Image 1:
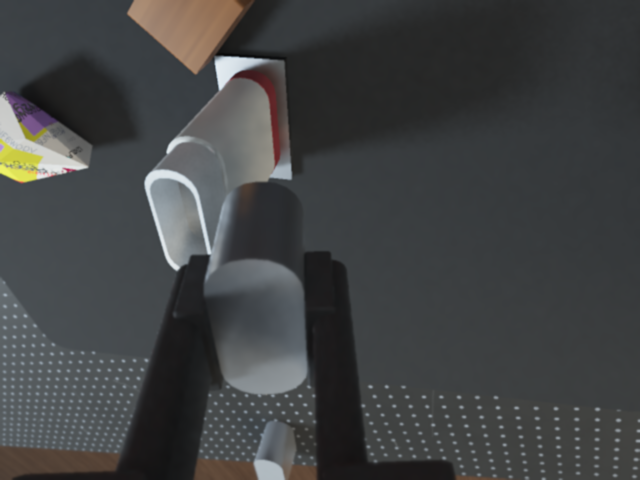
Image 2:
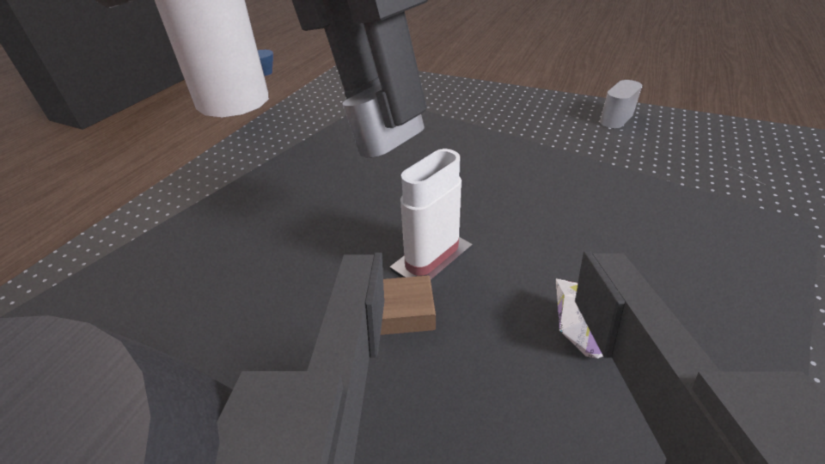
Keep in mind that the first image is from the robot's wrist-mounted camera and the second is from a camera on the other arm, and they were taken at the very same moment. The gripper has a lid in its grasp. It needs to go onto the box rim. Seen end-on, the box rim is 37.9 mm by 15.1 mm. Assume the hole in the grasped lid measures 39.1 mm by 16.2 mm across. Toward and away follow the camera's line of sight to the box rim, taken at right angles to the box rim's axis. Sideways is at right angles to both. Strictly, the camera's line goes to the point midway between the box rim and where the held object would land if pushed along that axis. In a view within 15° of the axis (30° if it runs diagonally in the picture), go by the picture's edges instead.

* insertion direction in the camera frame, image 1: [0.22, -0.63, 0.74]
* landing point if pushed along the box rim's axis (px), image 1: [273, 237]
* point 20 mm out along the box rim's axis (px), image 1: [146, 277]
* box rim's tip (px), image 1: [181, 228]
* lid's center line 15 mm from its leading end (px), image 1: [263, 292]
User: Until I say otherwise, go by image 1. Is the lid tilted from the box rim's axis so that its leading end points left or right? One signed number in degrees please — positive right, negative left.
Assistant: -11
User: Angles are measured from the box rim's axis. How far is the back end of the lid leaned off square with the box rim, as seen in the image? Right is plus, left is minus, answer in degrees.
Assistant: 11°
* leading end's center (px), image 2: [392, 140]
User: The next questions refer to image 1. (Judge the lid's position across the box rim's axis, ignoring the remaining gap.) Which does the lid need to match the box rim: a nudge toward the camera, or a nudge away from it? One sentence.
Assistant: It needs a nudge away from the camera.
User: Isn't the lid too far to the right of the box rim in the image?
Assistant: Yes
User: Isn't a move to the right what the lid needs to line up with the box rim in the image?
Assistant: No
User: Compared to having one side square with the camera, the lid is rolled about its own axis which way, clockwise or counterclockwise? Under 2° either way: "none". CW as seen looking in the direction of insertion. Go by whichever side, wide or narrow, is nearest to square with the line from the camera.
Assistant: counterclockwise
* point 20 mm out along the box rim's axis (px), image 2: [430, 131]
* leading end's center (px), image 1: [267, 251]
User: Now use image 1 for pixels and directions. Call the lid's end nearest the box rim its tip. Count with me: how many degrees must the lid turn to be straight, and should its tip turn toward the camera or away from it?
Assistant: 9 degrees, toward the camera.
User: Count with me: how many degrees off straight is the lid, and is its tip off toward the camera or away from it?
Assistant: 9 degrees, away from the camera.
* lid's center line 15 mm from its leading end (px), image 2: [385, 114]
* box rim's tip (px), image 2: [431, 165]
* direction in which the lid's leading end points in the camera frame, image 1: [-0.03, -0.62, 0.79]
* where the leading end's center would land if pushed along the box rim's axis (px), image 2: [393, 149]
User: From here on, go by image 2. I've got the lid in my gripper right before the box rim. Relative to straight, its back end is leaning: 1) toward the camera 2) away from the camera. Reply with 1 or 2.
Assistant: 2
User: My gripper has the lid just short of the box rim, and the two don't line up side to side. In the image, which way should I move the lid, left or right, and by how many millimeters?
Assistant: Right, 20 mm
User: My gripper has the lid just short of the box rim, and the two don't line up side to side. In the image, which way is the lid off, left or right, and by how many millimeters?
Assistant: Left, 20 mm
